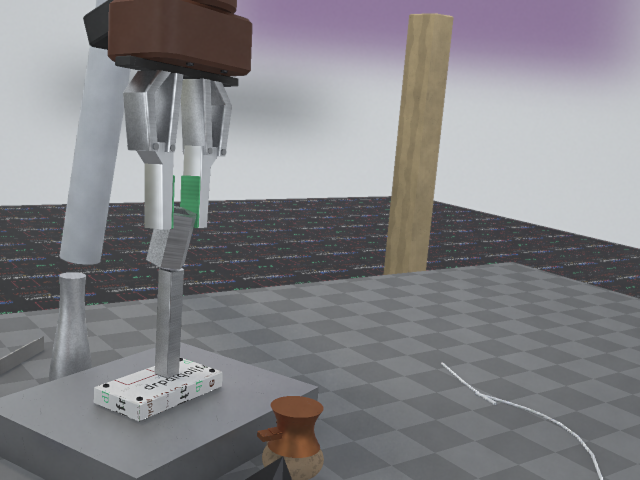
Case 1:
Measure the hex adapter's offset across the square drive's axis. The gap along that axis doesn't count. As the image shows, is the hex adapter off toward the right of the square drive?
No
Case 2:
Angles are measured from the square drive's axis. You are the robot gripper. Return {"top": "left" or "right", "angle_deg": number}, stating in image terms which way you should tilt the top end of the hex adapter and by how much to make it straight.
{"top": "left", "angle_deg": 11}
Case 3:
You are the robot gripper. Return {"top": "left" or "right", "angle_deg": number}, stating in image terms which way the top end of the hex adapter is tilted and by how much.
{"top": "right", "angle_deg": 11}
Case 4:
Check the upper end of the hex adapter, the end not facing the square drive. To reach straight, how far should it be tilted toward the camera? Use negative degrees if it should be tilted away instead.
-4°
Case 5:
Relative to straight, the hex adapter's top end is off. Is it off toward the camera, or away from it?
toward
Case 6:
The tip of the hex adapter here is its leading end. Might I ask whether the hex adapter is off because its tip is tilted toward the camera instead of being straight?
No
